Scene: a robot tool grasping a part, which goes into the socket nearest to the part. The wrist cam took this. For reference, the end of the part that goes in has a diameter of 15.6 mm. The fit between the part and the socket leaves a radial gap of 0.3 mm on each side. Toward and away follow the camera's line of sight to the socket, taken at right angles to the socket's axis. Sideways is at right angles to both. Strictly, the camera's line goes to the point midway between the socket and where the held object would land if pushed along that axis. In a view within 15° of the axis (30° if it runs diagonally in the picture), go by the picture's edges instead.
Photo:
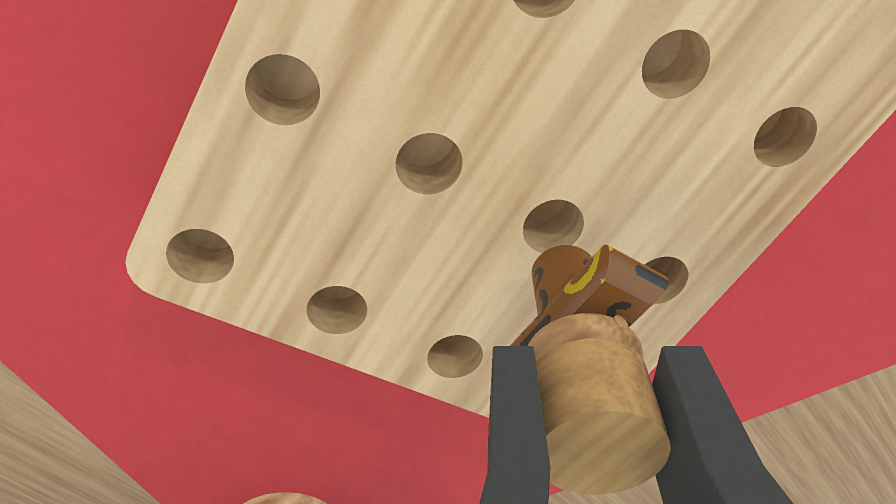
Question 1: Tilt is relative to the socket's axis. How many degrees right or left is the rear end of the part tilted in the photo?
8° left.

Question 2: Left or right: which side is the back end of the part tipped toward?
Left

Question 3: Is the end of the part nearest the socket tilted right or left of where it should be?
right

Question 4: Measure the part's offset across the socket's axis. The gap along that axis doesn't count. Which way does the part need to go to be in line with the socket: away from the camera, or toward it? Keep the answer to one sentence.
It needs to go toward the camera.

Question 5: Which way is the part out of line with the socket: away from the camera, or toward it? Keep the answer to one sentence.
It is out of line away from the camera.

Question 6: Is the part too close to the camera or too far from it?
Too far

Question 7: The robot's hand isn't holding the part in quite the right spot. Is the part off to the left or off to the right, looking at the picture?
It's off to the left.
